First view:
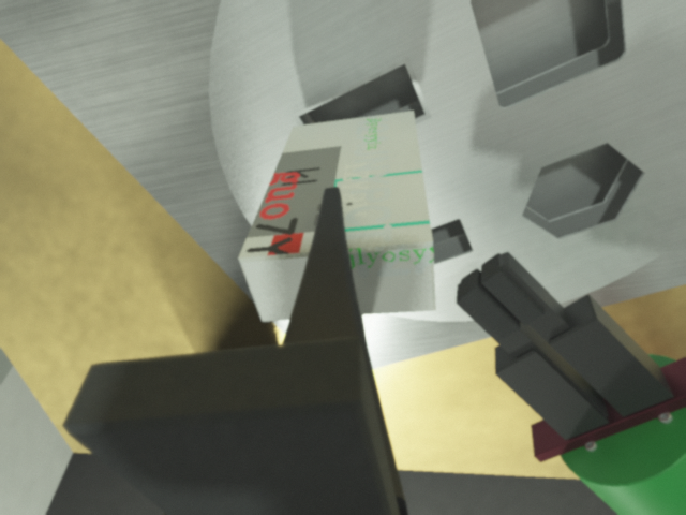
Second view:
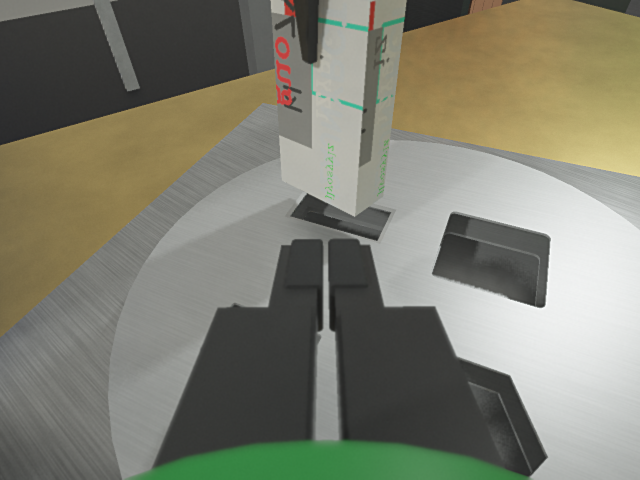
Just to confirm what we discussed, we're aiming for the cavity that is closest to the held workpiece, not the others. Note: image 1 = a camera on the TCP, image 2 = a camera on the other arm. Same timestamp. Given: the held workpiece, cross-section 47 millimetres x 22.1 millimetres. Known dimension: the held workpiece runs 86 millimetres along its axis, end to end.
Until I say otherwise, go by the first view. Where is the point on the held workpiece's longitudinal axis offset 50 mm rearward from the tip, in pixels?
[348, 210]
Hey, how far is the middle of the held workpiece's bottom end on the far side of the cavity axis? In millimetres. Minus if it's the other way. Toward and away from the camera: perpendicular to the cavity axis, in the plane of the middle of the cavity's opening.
+4.1
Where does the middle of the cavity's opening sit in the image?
[361, 116]
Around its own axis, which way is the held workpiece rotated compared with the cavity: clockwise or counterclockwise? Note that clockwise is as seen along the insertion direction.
Clockwise
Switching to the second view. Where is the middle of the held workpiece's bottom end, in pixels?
[331, 189]
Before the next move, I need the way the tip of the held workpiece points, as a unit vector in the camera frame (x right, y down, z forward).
[0.00, 0.78, 0.63]
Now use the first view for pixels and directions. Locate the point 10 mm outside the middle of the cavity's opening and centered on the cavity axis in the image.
[362, 127]
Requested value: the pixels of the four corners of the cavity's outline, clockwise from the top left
[298, 117], [405, 64], [425, 115], [324, 160]
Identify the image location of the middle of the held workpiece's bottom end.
[356, 144]
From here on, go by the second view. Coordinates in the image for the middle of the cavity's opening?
[340, 213]
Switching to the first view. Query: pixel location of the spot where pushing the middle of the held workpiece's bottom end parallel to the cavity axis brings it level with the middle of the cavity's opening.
[355, 125]
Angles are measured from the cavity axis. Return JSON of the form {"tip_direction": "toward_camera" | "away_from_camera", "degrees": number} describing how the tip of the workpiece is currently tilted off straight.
{"tip_direction": "away_from_camera", "degrees": 5}
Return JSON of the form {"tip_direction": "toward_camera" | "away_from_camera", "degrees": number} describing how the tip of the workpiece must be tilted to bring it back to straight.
{"tip_direction": "toward_camera", "degrees": 5}
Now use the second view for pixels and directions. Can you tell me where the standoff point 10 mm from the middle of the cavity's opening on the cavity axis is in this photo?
[340, 198]
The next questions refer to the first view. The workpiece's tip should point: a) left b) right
a
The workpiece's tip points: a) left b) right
b
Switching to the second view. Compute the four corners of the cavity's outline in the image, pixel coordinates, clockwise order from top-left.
[308, 189], [391, 211], [377, 240], [289, 215]
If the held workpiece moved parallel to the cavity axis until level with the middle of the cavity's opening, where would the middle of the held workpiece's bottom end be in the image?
[331, 214]
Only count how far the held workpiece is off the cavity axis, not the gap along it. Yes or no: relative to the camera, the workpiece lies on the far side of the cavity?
No
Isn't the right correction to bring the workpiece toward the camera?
No
